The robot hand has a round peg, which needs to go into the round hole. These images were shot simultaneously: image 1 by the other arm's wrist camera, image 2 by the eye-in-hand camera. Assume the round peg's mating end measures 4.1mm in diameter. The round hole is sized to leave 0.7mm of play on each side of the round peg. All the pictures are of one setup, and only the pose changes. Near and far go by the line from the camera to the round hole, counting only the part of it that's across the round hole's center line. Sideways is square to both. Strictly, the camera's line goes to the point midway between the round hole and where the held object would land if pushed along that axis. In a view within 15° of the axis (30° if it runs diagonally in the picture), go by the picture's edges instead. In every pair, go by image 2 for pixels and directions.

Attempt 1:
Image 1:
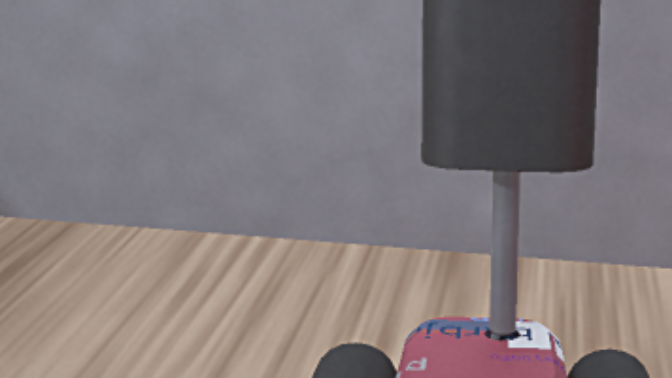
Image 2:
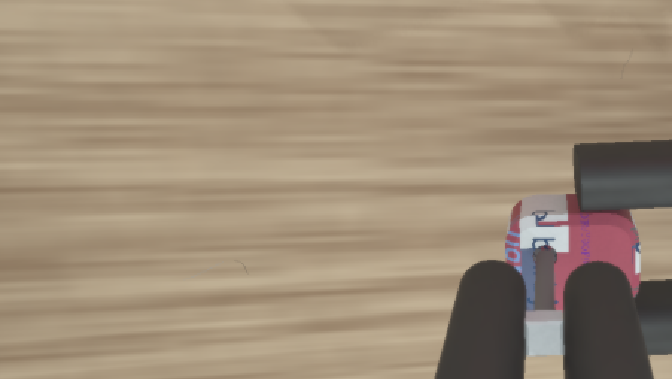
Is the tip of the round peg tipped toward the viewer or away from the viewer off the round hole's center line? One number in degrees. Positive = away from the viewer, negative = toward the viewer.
0

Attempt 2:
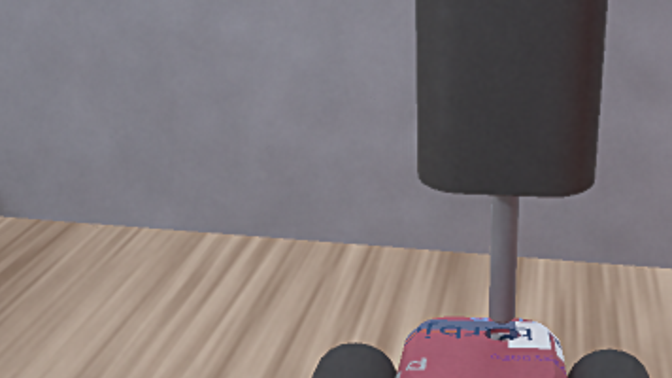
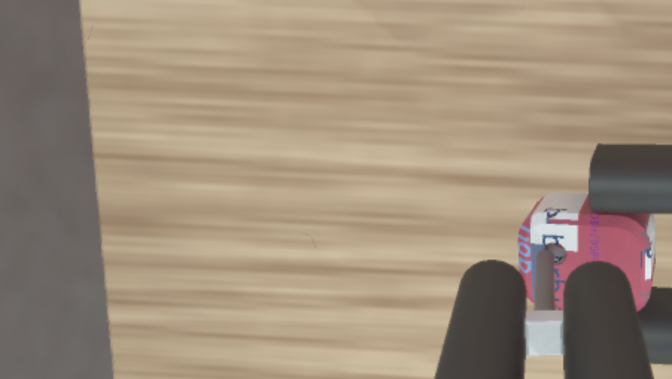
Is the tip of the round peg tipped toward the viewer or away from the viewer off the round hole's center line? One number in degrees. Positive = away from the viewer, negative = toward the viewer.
+6
